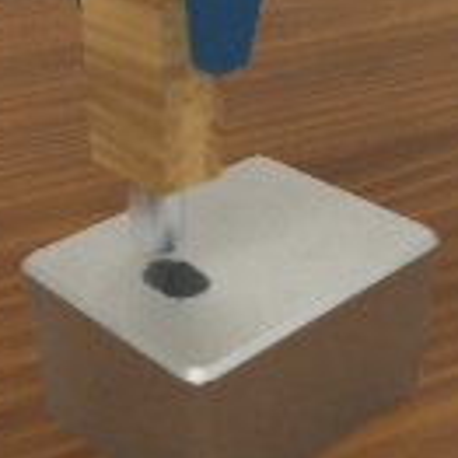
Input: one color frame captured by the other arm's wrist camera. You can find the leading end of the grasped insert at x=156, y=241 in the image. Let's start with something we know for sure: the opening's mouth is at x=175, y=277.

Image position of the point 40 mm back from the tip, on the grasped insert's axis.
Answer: x=152, y=24
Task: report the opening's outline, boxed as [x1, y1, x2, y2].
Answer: [141, 259, 209, 297]
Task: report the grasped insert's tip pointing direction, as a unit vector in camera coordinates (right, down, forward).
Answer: [-0.03, 0.82, 0.57]
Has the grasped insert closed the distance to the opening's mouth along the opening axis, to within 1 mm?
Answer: No
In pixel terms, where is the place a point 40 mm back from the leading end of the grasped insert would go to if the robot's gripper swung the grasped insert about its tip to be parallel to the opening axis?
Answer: x=142, y=27
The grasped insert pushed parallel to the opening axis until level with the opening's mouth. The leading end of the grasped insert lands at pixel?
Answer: x=157, y=256
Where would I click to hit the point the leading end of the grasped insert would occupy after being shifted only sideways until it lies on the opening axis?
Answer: x=174, y=261
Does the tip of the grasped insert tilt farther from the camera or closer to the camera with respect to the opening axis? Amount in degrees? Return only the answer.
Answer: Closer, 2°
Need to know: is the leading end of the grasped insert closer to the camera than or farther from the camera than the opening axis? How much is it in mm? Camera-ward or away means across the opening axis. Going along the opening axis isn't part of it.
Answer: Farther, 7.7 mm
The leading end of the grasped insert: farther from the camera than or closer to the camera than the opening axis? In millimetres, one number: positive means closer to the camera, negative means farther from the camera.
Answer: -7.7
